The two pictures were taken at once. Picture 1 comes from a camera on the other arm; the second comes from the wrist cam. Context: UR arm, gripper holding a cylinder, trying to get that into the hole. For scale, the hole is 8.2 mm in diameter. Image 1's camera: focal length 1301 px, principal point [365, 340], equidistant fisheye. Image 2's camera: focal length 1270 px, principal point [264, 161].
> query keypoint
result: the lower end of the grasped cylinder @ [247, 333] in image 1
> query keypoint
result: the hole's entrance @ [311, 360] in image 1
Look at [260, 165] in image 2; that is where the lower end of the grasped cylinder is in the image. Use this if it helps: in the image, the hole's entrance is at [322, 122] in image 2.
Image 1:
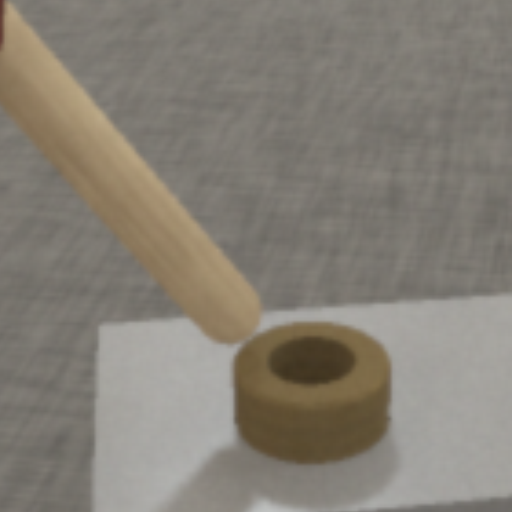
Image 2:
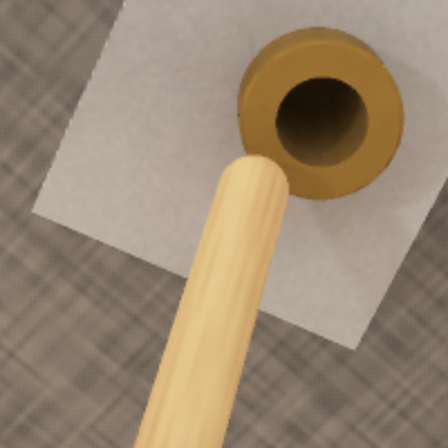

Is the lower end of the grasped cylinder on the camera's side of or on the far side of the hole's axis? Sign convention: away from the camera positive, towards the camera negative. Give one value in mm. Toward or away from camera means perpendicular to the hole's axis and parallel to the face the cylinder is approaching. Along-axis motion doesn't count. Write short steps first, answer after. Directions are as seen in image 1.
Image 1: tip at [247, 333], hole at [311, 360]
Image 2: tip at [260, 165], hole at [322, 122]
Let g be the gap along the axis, d the offset away from image 1's camera, and s the offset to the right in image 1
s ≈ -5.8 mm
In image 1 it looks 2.6 mm out along the axis: 0.84 g + 0.54 d + 0.02 s = 2.6
In image 2 it looks 1.8 mm out along the axis: 0.26 g - 0.73 d - 0.63 s = 1.8
Solving: g = 1.3 mm, d = 3.0 mm
Final answer: 3.0

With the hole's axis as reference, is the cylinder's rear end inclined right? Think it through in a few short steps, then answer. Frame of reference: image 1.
Tip at [247, 333]
30 mm back along its center line: [39, 95]
If it were straight, that would be at [234, 24]
The difference has a component of 198.6 px left
At about 11.93 px/mm, that's 198.6 / 11.93 = 16.6 mm
Its rear end leans asin(16.6 / 30) = 34° that way, so its tip points right
Final answer: no

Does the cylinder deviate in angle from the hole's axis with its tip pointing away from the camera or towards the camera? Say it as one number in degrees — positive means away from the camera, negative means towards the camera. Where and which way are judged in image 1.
3

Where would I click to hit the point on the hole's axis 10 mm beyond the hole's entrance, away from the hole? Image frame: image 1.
[309, 264]

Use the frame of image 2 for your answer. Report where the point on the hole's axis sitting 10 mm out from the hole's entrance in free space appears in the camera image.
[332, 153]

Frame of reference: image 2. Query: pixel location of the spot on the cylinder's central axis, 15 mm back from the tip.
[221, 300]

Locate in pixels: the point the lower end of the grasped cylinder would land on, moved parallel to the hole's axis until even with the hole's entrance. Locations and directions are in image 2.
[260, 161]

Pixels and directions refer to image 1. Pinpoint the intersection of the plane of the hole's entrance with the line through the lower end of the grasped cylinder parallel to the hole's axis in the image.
[248, 345]

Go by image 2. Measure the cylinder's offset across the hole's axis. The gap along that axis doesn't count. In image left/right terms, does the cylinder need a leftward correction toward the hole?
No

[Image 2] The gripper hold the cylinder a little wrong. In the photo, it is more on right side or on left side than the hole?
Left side
